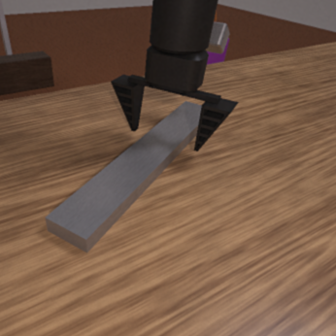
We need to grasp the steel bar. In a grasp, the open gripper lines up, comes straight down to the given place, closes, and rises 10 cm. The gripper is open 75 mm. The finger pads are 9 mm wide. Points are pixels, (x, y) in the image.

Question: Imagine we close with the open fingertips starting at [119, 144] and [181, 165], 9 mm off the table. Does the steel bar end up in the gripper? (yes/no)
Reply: yes
